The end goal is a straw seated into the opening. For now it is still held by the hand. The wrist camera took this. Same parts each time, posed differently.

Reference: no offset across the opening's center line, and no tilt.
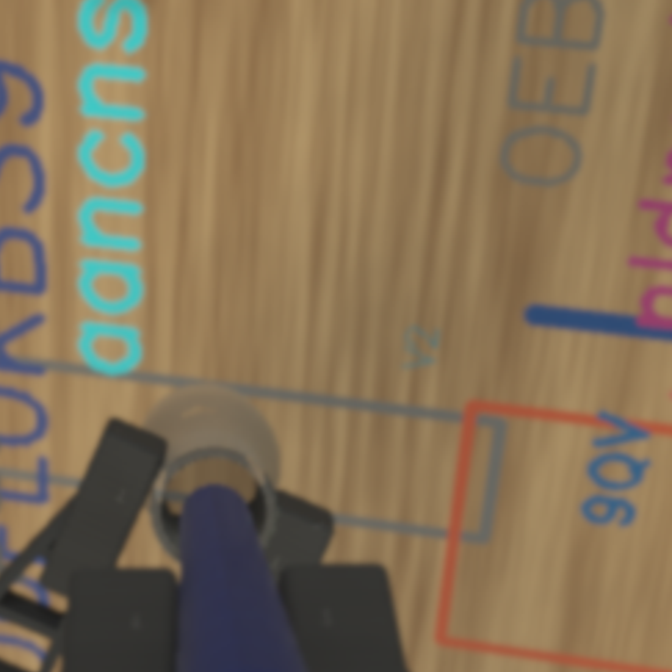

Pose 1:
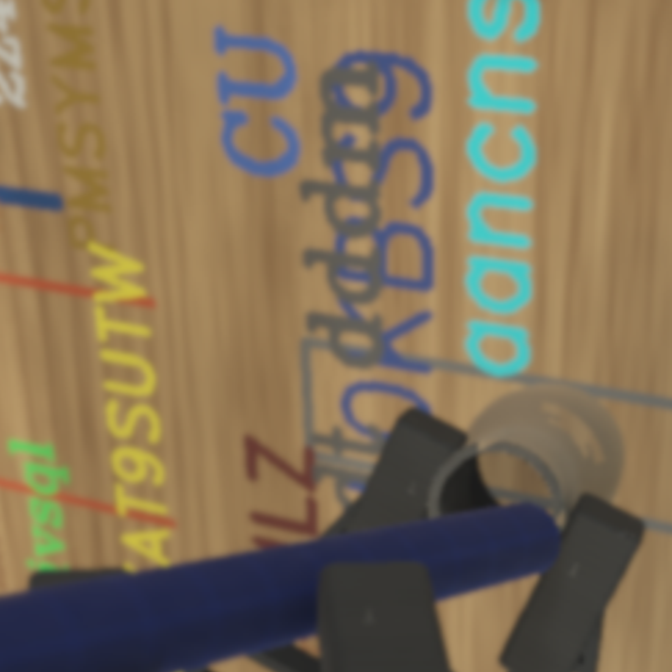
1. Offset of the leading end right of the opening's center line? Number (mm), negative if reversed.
4
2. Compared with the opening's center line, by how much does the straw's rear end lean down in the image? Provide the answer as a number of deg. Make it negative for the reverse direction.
-1
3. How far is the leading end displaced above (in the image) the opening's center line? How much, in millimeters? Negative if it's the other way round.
-3
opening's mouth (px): [494, 508]
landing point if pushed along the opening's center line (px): [530, 532]
